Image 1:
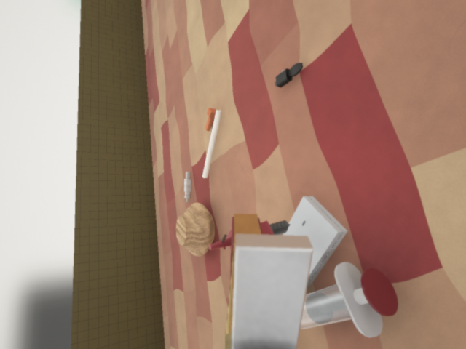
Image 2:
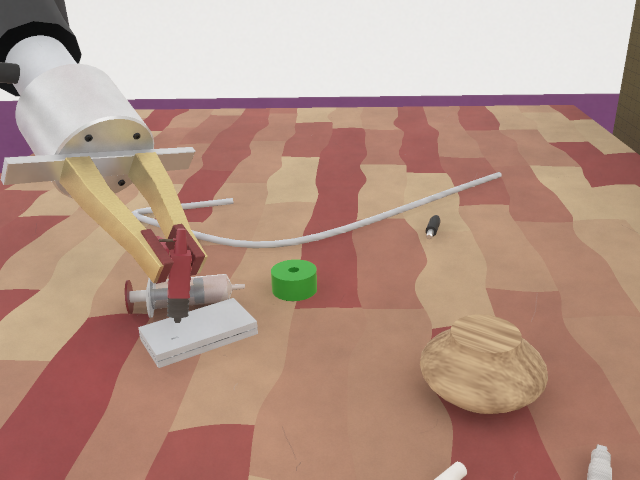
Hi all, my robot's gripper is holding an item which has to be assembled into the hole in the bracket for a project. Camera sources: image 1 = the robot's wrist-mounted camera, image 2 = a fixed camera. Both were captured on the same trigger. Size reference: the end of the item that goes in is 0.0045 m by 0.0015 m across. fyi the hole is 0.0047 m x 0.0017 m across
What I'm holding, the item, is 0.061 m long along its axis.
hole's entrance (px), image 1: (303, 223)
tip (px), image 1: (289, 225)
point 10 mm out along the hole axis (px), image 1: (293, 224)
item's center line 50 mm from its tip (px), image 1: (226, 242)
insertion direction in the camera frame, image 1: [0.86, 0.02, 0.51]
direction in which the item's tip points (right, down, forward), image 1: [0.89, -0.14, 0.43]
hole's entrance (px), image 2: (174, 337)
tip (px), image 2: (177, 322)
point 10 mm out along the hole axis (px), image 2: (172, 324)
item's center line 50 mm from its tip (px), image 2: (180, 246)
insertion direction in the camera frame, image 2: [0.03, 0.91, 0.42]
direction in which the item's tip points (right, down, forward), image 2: [-0.11, 0.94, 0.31]
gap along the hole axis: 11.3 mm
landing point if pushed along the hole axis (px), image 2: (179, 337)
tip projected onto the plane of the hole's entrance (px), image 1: (300, 224)
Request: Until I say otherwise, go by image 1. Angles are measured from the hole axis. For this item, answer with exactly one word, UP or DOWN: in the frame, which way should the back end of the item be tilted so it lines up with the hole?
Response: UP
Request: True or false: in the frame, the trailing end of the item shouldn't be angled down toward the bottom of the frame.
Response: True
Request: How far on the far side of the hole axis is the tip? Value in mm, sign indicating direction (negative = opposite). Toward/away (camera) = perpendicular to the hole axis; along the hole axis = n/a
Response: 3.2
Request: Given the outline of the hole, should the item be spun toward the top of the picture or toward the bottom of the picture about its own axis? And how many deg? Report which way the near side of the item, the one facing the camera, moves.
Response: Unclear from this view: probably between 41° up and 3° up. A closer look or another angle would help.
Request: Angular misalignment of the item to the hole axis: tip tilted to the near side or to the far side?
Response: near side
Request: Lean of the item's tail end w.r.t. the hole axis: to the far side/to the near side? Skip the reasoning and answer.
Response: far side
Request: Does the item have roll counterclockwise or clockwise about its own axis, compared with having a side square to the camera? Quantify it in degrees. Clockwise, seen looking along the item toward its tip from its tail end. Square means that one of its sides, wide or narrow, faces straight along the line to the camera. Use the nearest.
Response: Unclear from this view: somewhere between 0° and 53° counterclockwise. A closer look or another angle would help.
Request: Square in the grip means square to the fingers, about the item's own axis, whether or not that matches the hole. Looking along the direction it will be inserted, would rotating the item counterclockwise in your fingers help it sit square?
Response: Yes
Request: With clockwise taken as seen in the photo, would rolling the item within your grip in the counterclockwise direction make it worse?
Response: No
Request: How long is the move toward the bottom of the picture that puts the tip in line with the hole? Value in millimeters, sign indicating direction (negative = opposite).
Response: -0.6
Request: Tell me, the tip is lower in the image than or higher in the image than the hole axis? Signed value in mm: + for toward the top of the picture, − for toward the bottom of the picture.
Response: -0.6
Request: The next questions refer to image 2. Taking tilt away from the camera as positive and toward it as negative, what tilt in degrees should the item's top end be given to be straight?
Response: -4°
